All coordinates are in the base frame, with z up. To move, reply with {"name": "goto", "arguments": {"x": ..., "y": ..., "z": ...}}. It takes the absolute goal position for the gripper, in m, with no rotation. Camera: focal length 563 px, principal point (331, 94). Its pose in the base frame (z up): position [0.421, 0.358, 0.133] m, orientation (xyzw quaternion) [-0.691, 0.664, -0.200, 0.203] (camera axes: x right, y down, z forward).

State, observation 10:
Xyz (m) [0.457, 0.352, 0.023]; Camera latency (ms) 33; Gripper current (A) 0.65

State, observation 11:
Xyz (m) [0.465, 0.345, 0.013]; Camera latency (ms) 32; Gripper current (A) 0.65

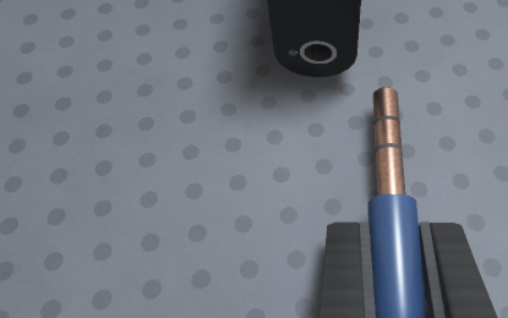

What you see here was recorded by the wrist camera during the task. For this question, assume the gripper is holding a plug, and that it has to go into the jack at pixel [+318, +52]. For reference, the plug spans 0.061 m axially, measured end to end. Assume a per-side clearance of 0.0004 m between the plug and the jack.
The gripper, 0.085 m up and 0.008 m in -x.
{"name": "goto", "arguments": {"x": 0.457, "y": 0.345, "z": 0.098}}
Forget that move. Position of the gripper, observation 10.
[0.457, 0.352, 0.023]
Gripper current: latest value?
0.65 A
